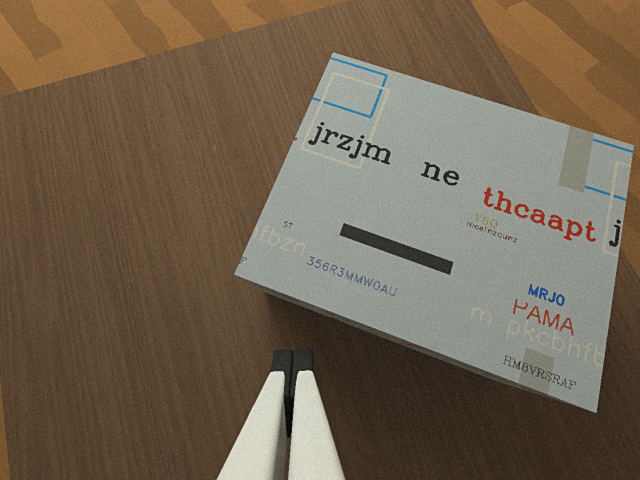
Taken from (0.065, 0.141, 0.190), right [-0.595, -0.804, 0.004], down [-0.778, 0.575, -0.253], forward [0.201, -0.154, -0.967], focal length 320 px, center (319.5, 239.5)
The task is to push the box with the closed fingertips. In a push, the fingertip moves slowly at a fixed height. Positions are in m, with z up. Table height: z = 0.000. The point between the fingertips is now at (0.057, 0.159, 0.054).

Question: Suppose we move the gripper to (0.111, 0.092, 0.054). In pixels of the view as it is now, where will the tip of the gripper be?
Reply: (345, 175)

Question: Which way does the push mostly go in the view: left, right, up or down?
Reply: up

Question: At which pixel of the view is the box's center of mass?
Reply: (419, 230)

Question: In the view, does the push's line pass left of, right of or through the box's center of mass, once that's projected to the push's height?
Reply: Left of it

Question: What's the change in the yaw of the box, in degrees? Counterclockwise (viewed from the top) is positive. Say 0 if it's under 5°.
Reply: -34

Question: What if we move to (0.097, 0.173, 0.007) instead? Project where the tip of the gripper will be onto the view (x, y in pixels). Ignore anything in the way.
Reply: (238, 310)

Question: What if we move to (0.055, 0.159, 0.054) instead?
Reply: (298, 373)
